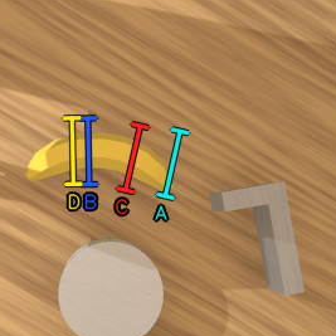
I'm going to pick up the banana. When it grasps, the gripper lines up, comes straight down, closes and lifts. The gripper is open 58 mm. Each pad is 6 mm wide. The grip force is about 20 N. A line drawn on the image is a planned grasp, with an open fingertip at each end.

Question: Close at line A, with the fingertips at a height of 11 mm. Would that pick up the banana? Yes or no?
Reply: No
